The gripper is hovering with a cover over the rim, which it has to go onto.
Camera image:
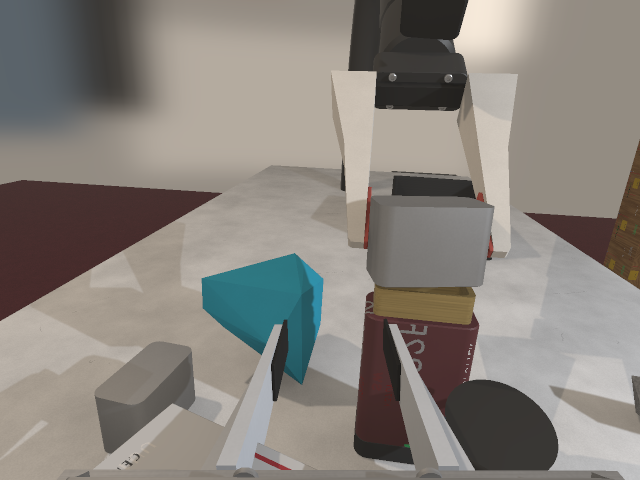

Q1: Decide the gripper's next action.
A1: Tilt the cover's back end 3° nearer to the camera, pivoting on its leading end. Twist it 13° clockwise, as seen from its back end. Shift the cover 0.7 mm to the right and 3.1 mm further from the camera. Then slide it straight on.

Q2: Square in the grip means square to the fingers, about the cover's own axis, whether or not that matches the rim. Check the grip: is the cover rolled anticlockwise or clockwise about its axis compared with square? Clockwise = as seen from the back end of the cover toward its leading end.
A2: anticlockwise

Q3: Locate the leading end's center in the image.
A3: [422, 275]

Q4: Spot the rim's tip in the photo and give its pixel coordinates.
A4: [422, 282]

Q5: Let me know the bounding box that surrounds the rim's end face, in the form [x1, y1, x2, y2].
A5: [375, 268, 477, 298]

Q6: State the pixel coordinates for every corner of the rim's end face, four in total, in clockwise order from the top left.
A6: [375, 268], [466, 277], [477, 298], [375, 288]

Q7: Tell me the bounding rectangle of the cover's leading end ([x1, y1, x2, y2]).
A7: [364, 265, 487, 287]

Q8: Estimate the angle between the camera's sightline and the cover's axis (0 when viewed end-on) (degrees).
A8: 70°

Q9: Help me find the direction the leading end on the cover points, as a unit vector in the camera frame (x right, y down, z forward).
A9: [-0.03, 0.96, 0.27]

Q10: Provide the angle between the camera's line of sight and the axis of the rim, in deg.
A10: 66°

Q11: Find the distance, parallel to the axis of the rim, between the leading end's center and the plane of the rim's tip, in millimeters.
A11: 4.5 mm

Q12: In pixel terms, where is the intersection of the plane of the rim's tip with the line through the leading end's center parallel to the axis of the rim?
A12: [421, 285]

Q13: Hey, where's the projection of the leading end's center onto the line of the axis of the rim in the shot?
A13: [424, 273]

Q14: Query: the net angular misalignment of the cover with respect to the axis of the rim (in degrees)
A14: 3°
